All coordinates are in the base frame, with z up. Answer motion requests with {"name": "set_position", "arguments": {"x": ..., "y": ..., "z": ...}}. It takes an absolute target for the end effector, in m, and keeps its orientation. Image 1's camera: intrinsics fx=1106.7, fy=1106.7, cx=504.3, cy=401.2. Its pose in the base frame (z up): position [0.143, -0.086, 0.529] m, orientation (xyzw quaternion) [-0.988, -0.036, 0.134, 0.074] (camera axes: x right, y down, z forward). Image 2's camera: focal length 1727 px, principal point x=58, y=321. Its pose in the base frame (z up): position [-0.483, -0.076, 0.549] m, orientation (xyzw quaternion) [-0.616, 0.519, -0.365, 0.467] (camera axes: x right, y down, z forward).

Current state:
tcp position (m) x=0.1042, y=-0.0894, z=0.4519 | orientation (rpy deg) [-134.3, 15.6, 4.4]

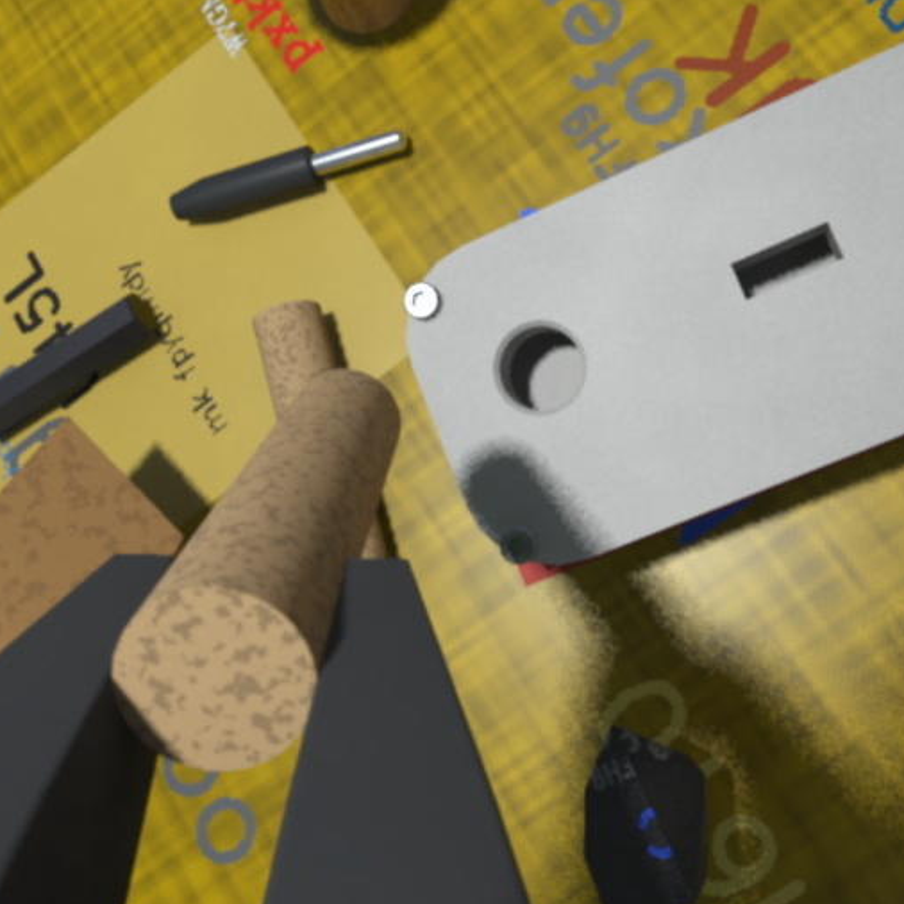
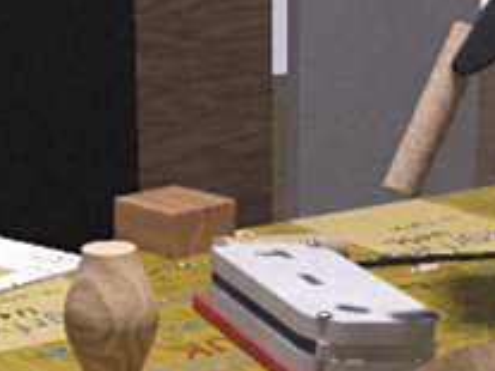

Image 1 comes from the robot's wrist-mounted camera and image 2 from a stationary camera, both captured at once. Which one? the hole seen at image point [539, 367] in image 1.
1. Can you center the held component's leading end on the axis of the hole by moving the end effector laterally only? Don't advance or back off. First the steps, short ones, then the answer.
Now at x=0.1042, y=-0.0894, z=0.4519
Move by x=0.0130, y=0.0105, z=0.0004
x: 0.1042 + 0.0130 = 0.1172
y: -0.0894 + 0.0105 = -0.0789
z: 0.4519 + 0.0004 = 0.4523
Answer: {"name": "set_position", "arguments": {"x": 0.1172, "y": -0.0789, "z": 0.4523}}
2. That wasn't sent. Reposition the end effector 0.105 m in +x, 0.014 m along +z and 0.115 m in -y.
{"name": "set_position", "arguments": {"x": 0.2092, "y": -0.2044, "z": 0.4659}}
